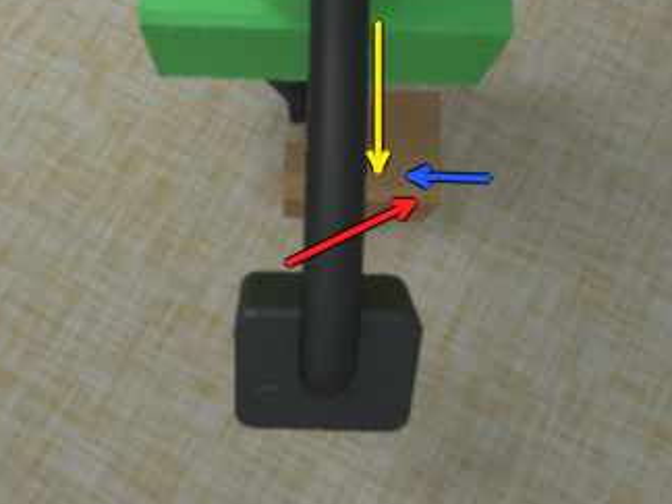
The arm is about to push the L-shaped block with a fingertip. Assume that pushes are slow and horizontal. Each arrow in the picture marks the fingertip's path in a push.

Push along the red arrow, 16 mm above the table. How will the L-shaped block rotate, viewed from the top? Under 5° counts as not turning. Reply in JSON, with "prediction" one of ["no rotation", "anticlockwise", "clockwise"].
{"prediction": "anticlockwise"}
